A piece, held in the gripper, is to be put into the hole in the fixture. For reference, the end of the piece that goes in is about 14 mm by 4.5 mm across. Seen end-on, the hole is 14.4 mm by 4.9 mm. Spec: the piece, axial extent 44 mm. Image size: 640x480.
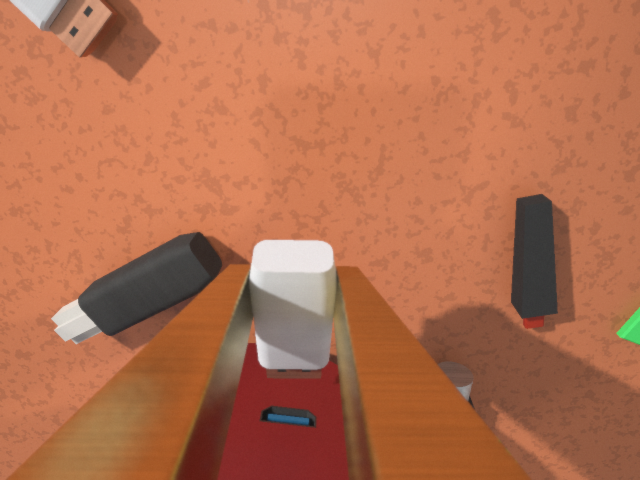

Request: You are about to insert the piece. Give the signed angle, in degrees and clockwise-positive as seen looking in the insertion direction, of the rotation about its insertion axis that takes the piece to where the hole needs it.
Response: +4°
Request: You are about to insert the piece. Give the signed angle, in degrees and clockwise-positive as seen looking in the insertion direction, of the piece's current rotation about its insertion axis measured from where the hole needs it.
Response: -4°
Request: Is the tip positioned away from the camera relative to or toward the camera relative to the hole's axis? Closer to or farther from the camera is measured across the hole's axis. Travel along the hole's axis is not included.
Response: away
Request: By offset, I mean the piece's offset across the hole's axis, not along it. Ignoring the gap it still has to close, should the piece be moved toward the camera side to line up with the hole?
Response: Yes
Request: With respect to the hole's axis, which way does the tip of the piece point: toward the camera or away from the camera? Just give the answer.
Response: away
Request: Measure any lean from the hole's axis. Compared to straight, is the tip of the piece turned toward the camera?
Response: No
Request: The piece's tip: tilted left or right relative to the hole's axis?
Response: right
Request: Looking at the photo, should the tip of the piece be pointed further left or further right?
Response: It should be pointed further left.
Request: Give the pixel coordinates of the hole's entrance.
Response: x=288, y=415
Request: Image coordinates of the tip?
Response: x=294, y=370
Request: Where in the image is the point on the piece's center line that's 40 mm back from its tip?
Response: x=293, y=269
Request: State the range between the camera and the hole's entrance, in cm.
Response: 12.3 cm
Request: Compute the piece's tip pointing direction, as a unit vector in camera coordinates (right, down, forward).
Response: [-0.03, 0.71, 0.70]
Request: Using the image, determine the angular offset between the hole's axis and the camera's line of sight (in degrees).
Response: 41 degrees
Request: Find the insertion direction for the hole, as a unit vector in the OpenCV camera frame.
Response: [-0.11, 0.89, 0.44]
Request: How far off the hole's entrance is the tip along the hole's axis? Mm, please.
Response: 13.6 mm
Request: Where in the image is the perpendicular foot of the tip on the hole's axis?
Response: x=293, y=378
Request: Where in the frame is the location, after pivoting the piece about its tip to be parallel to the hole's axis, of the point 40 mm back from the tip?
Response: x=310, y=234
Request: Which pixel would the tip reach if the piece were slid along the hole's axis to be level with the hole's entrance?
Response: x=289, y=408
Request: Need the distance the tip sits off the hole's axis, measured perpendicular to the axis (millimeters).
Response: 2.7 mm
